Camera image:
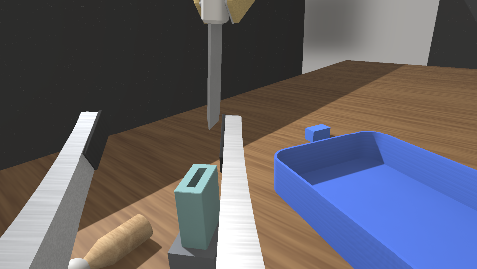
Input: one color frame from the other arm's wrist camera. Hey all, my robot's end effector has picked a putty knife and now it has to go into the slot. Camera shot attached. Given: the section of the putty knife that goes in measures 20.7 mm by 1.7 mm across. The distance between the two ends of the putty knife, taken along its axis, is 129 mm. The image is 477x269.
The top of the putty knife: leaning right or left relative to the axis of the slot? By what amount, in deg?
Right, 4.7°

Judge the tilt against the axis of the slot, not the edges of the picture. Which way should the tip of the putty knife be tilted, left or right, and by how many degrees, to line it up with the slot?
Right, 4.7 degrees

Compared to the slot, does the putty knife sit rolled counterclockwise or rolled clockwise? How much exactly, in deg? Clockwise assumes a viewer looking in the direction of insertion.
Clockwise, 3.9°

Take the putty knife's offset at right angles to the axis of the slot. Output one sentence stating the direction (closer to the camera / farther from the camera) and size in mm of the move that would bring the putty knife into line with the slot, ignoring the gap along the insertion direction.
Move it 19 mm closer to the camera.

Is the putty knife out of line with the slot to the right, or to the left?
right

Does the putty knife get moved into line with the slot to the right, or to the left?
left

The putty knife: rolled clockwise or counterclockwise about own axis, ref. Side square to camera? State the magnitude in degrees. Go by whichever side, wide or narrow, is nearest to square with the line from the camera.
Clockwise, 19.3°

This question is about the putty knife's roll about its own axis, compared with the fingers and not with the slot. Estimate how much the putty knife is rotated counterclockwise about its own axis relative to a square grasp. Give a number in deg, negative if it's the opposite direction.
0.0

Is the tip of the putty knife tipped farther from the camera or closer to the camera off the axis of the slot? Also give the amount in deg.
Farther, 1.6°
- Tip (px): [213, 125]
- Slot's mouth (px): [197, 177]
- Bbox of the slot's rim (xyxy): [186, 167, 206, 187]
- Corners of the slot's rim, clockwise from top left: [198, 167], [206, 168], [195, 187], [186, 186]
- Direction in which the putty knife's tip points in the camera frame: [-0.05, 0.92, 0.39]
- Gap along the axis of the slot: 0.028 m
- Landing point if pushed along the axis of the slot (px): [216, 162]
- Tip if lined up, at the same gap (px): [193, 137]
